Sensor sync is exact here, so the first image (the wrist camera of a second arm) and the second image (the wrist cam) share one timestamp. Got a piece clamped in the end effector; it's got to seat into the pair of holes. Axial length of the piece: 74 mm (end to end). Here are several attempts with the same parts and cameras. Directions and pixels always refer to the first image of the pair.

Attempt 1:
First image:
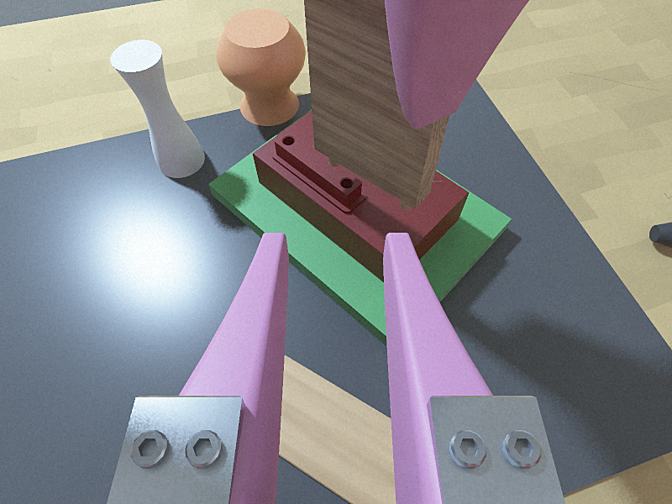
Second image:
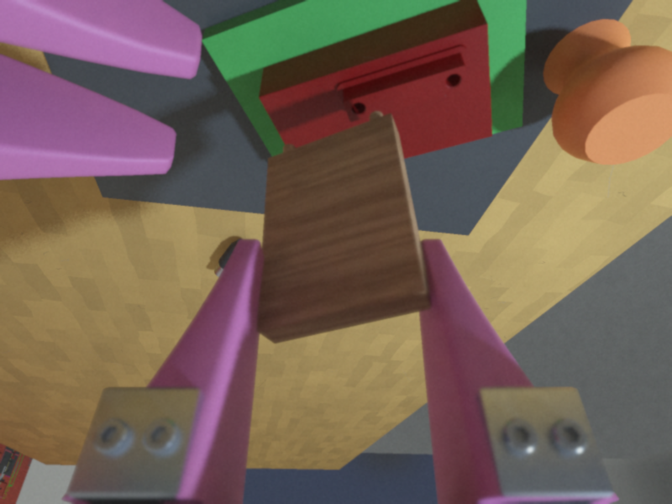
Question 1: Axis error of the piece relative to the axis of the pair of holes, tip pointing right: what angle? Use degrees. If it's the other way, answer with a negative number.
1

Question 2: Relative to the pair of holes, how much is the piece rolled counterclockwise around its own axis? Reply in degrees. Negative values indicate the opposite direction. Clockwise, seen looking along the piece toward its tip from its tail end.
4

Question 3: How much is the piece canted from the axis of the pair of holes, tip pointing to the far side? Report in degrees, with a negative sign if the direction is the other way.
-2

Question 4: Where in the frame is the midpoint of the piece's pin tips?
(369, 184)

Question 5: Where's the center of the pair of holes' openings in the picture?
(316, 160)

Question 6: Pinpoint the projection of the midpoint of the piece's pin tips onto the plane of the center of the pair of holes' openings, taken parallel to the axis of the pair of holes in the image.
(368, 196)

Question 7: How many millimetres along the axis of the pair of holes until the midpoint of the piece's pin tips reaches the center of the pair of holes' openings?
8 mm

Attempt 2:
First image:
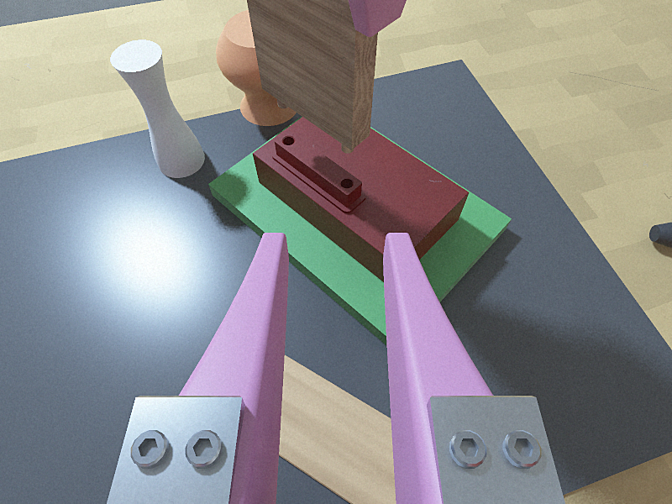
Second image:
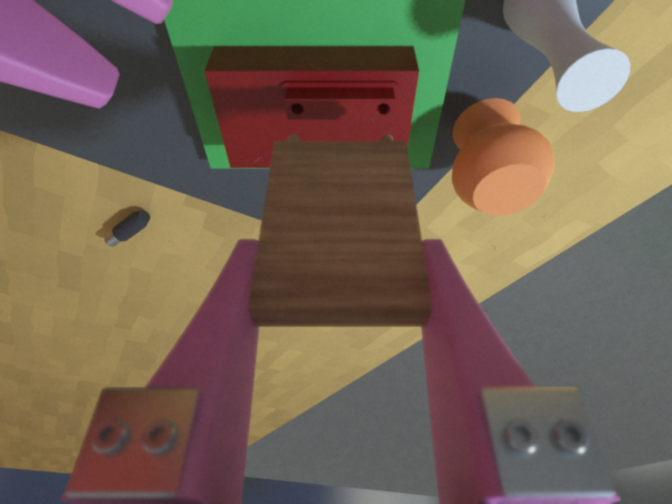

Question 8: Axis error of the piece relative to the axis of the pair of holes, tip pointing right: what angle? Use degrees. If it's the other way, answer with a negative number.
0

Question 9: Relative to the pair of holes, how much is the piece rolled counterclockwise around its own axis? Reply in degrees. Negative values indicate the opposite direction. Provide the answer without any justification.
0

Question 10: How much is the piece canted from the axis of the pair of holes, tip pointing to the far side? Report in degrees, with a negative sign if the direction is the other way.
0

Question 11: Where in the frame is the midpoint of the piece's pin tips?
(314, 126)

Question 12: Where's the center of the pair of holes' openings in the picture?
(316, 160)

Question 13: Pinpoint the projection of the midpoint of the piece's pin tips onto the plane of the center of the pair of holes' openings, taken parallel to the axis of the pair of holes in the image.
(316, 160)

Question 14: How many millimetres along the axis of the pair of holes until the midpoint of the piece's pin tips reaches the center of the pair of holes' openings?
19 mm

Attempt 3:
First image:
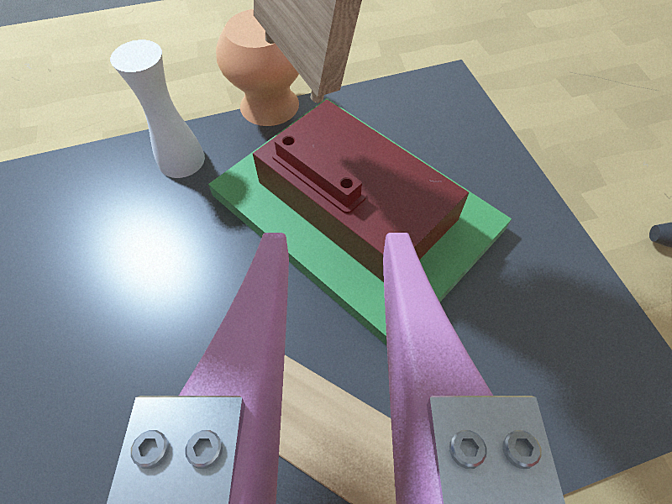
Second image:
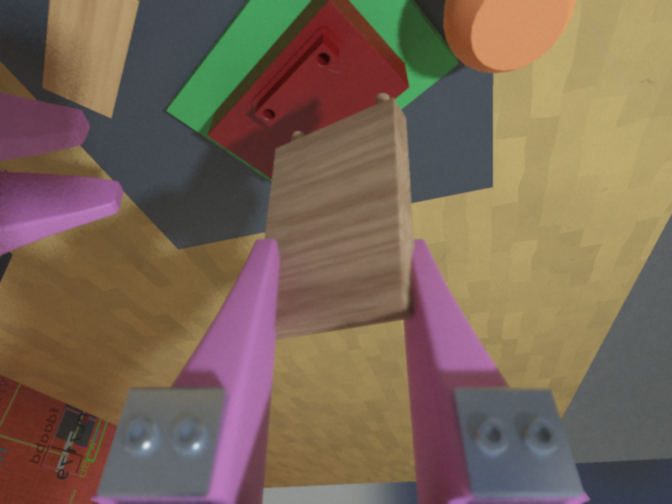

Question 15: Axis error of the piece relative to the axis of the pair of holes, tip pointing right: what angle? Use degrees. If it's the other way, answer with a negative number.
-11

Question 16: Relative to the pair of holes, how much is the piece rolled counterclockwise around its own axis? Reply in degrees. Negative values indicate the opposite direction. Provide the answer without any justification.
-13

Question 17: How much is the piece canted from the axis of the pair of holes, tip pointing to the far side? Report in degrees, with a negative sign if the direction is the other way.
2

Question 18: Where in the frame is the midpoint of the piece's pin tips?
(293, 69)

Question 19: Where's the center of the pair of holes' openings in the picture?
(316, 160)

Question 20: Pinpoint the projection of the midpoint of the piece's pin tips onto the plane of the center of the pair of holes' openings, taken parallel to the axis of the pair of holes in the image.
(299, 130)

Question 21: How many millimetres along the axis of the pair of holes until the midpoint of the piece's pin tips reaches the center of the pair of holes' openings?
31 mm

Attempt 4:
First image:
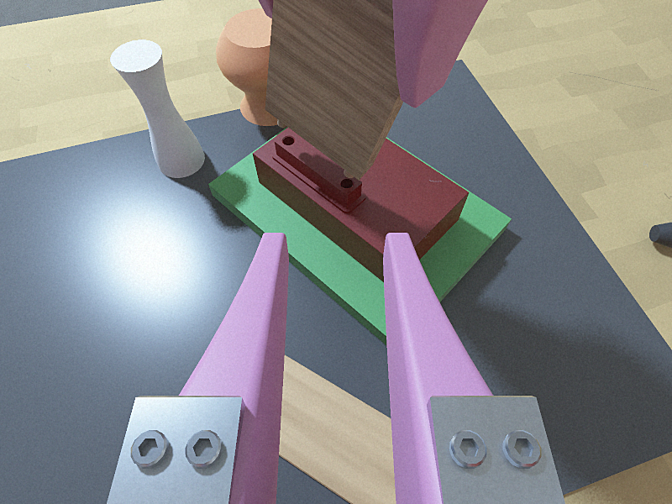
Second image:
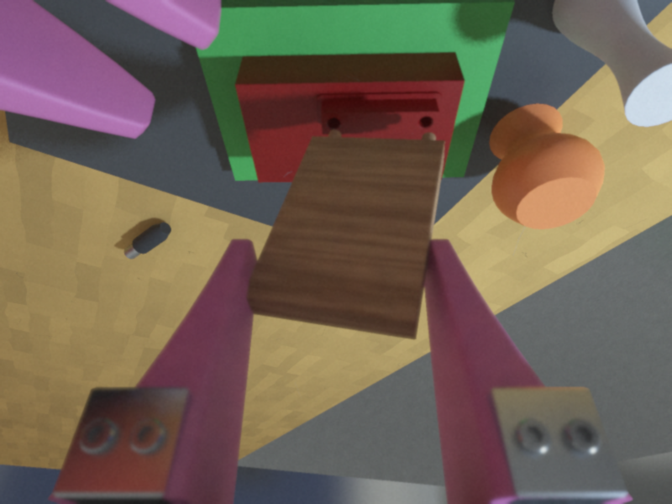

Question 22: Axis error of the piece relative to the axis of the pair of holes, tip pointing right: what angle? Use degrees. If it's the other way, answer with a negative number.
-11

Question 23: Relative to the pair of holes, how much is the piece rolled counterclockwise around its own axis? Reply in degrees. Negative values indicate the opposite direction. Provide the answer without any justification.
8

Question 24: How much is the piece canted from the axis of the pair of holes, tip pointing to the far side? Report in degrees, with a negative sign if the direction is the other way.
9

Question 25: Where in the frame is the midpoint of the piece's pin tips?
(315, 148)

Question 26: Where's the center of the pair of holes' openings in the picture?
(316, 160)

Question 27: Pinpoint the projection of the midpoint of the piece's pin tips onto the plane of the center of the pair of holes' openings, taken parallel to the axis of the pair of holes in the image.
(316, 161)

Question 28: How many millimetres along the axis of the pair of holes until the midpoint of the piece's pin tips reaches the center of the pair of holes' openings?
7 mm

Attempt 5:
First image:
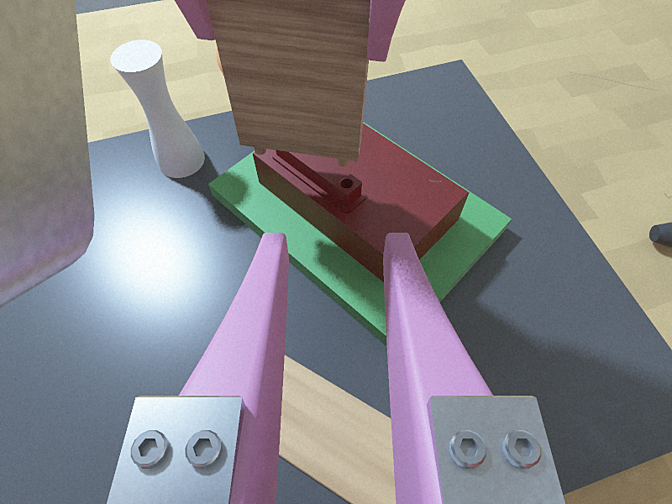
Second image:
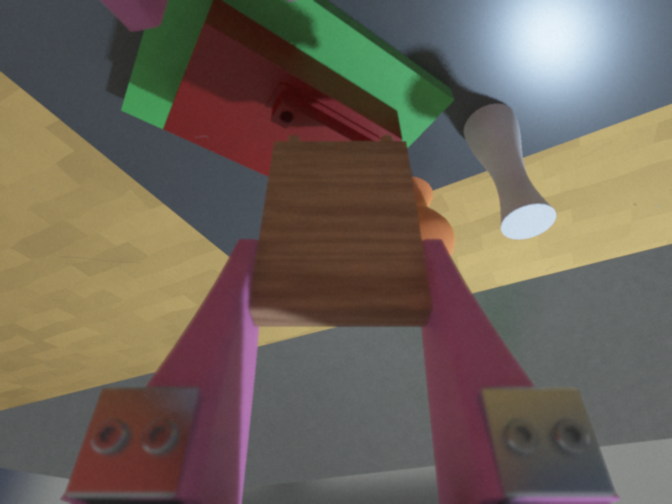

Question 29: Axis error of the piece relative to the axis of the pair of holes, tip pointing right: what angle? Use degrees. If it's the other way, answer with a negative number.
-1

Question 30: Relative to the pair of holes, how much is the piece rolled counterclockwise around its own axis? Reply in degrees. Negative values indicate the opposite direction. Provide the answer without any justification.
34

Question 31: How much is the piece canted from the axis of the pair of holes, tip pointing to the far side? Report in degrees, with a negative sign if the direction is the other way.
1

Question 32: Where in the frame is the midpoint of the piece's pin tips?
(301, 157)

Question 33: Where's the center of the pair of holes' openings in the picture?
(316, 160)

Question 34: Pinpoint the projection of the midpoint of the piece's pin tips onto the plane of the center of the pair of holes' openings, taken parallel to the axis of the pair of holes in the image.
(302, 166)

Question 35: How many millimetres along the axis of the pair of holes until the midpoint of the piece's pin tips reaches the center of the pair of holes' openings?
5 mm
